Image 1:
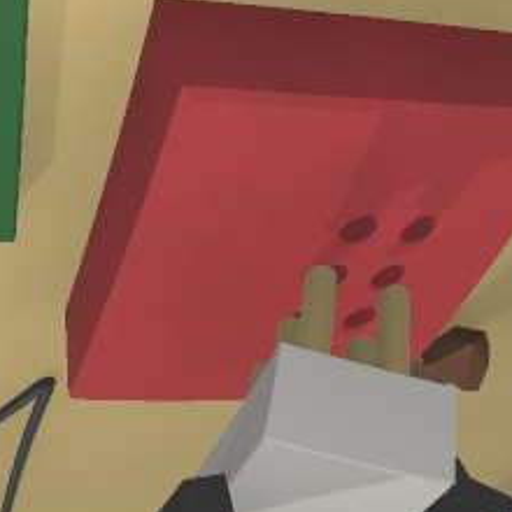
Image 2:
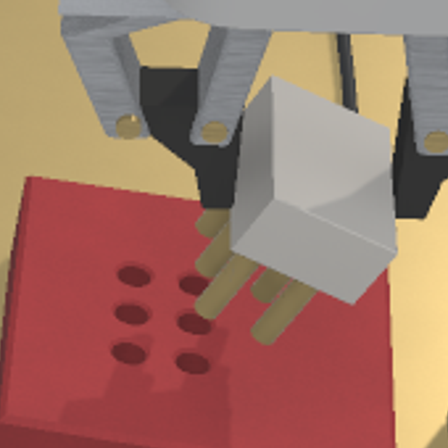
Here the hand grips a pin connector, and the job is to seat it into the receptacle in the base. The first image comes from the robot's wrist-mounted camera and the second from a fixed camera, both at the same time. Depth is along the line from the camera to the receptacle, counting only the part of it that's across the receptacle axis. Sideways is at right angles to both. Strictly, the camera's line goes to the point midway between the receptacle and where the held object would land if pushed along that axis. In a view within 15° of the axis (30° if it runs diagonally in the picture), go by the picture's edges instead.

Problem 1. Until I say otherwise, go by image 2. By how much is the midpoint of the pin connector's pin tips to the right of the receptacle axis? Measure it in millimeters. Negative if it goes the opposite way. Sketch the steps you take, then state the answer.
Leading end at (233, 281), receptacle at (163, 316)
Gap along the axis ≈ 12.3 mm
Pushed straight in, it lands at (220, 330)
Its miss has a component of 59.1 px to the right
Scale that way ≈ 5.35 px/mm
Offset = 59.1 / 5.35 = 11.0 mm
Answer: 11.0

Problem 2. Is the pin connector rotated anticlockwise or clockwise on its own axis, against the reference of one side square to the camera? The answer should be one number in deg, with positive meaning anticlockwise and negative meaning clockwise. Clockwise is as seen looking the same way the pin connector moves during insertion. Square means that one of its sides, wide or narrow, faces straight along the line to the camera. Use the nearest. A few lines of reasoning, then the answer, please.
Across its leading end, its midline runs from (198, 265) to (269, 297)
Square to the camera, that would run from (201, 256) to (266, 306)
So it's rolled about 24° anticlockwise
Answer: 24

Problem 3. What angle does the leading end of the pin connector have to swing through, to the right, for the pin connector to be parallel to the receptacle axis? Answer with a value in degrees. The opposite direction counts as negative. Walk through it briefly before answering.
Leading end at (233, 281)
30 mm back along its center line: (323, 175)
If it were straight, that would be at (266, 155)
The difference has a component of 59.8 px to the right
At about 5.67 px/mm, that's 59.8 / 5.67 = 10.5 mm
Its tail end leans asin(10.5 / 30) = 20° that way, so its leading end points to the left
Answer: 20

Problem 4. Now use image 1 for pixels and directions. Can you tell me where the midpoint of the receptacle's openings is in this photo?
(361, 279)

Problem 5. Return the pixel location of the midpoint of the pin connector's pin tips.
(327, 336)

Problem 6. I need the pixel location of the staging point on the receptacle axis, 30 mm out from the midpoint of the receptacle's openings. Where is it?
(409, 435)

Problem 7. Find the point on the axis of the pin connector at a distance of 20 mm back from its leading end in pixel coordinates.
(313, 444)

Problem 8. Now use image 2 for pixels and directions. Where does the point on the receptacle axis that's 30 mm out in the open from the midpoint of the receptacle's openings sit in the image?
(193, 194)

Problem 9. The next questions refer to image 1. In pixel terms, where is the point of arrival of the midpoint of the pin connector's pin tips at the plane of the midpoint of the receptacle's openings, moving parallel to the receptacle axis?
(309, 274)

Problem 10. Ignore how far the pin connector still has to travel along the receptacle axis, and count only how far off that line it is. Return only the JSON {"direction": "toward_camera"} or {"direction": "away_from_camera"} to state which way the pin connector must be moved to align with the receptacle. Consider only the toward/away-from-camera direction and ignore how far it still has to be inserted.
{"direction": "away_from_camera"}
